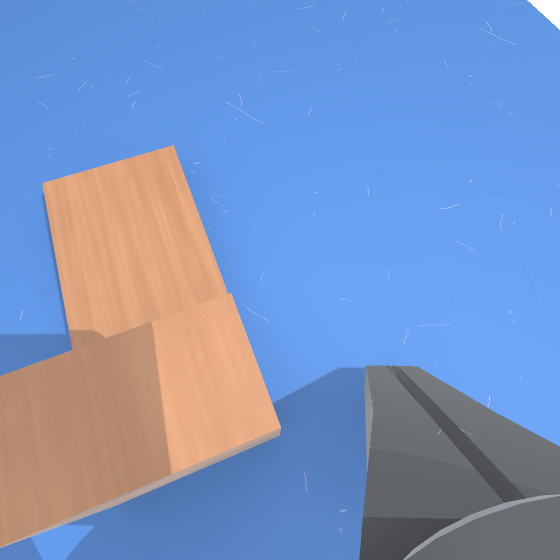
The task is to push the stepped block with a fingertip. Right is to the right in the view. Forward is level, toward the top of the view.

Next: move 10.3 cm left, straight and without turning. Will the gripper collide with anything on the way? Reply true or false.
true

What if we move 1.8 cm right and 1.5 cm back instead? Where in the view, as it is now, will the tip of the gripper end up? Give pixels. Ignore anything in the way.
(449, 421)
